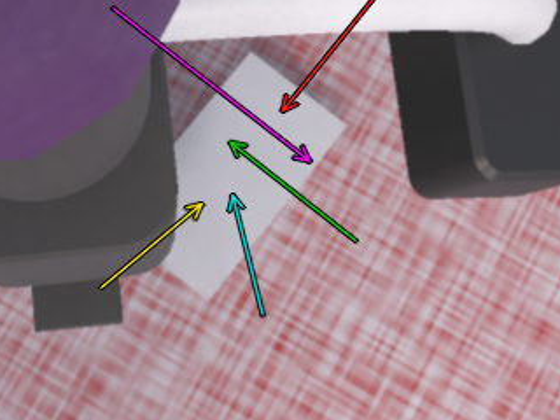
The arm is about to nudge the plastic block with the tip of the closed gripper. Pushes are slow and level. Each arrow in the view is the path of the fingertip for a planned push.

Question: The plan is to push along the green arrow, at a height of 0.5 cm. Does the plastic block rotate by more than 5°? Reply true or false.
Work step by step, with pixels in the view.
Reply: The push goes from (355, 240) to (230, 142).
In the view, it goes mostly left.
The center of mass is at (229, 177). Projected to the push's height, it's at (227, 181).
The push's line passes above the center of mass.
Pushing left, above the center of mass, turns it counterclockwise.
Answer: true
